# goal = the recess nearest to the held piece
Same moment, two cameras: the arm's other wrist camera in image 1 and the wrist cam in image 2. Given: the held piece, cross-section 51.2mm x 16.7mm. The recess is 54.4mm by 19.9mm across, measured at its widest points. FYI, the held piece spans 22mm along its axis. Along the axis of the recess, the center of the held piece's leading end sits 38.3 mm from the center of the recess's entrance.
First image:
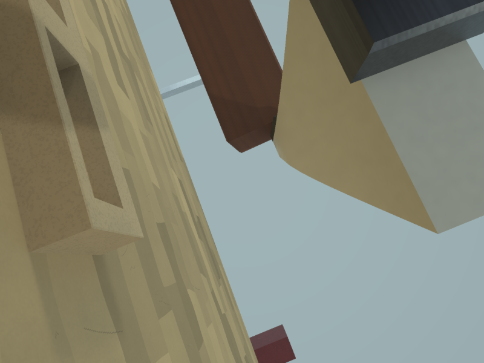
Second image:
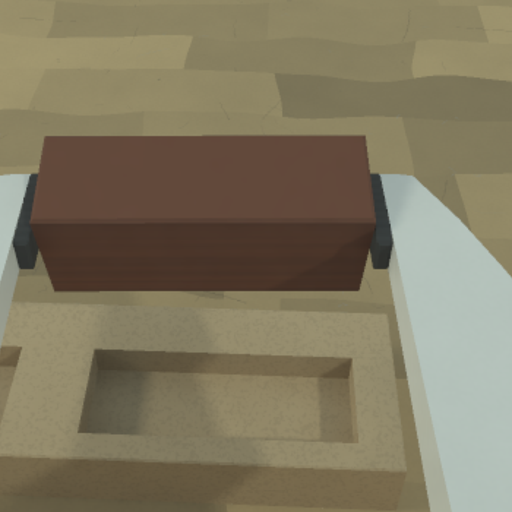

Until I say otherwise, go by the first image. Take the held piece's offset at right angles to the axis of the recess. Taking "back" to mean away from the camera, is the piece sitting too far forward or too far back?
too far back
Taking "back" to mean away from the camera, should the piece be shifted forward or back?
forward
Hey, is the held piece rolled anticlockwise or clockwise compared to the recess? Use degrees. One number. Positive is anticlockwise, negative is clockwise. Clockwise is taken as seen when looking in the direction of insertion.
2
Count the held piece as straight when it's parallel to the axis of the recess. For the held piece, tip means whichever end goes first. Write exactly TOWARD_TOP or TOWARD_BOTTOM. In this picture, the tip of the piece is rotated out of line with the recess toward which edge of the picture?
TOWARD_BOTTOM
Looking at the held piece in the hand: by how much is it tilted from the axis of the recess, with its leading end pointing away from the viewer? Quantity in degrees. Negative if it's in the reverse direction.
10
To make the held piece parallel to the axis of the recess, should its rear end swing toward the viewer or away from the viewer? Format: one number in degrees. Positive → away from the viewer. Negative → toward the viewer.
10
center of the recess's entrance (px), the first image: [85, 120]
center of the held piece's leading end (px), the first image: [204, 76]
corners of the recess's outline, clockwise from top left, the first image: [44, 25], [78, 63], [123, 208], [94, 197]
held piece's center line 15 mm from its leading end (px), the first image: [247, 54]
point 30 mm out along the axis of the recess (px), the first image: [179, 85]
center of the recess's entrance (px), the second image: [220, 393]
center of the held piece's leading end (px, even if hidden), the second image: [207, 250]
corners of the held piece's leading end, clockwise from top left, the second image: [69, 213], [347, 213], [355, 289], [58, 290]
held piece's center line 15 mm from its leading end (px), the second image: [205, 201]
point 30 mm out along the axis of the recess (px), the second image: [218, 297]
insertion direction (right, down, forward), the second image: [0.00, 0.74, 0.67]
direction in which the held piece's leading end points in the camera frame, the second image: [0.00, 0.59, 0.81]
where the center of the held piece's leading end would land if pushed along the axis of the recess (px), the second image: [211, 378]
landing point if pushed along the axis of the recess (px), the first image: [89, 119]
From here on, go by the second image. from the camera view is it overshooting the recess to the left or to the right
to the left
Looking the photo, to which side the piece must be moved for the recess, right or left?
Right
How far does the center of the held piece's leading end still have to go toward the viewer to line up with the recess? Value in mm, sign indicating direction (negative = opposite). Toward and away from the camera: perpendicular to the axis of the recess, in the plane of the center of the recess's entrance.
3.7
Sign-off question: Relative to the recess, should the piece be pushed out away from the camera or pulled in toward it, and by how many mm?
In toward the camera, 3.7 mm
